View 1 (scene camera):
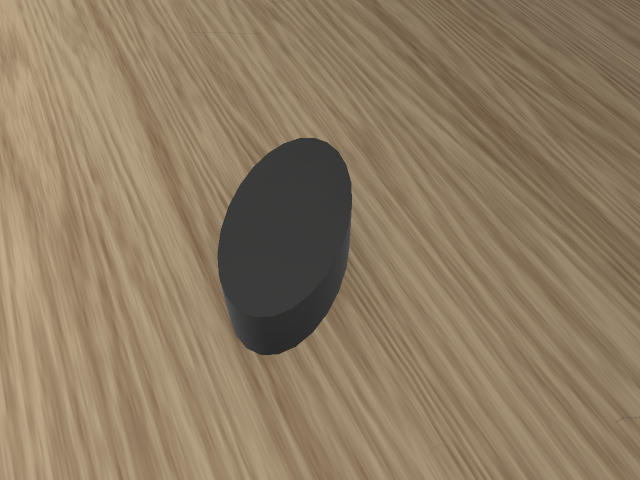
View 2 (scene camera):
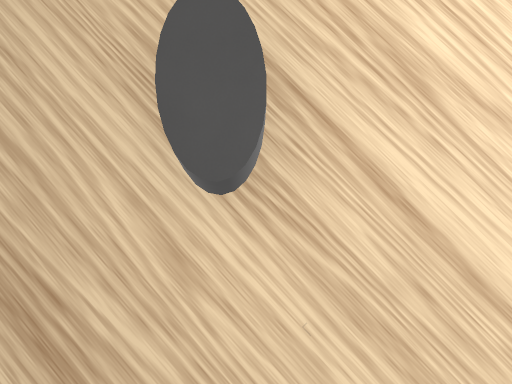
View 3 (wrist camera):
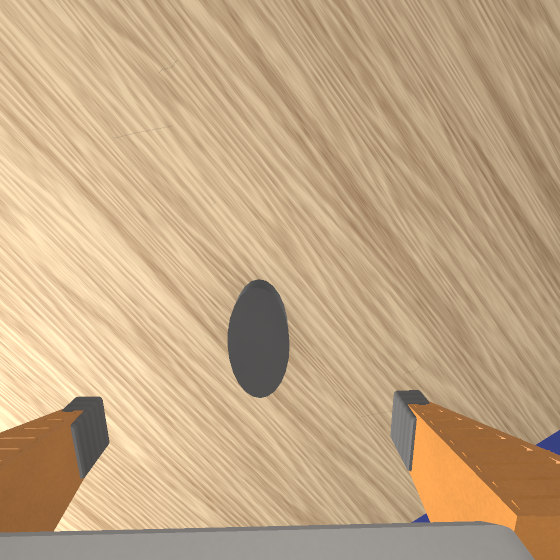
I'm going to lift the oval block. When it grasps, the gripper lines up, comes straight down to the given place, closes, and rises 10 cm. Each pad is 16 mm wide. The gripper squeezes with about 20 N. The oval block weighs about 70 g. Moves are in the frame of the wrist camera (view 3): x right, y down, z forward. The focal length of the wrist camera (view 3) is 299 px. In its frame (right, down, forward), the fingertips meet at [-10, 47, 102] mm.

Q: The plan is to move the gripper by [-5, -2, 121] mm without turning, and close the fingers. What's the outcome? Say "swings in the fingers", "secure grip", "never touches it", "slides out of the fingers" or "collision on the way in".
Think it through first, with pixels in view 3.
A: Open fingertips: [195, 341] and [324, 339]
Their height above the table: 17 mm
Way in: clear.
The fingers overlap it by 9 mm from their tips.
Width at the pads: 43 mm
Once gripped, the pads press on it head-on.
Weight: about 70 g
Center of mass: [259, 337], 0 mm horizontally from the middle of where it's gripped
The pads can hold that.
Answer: secure grip
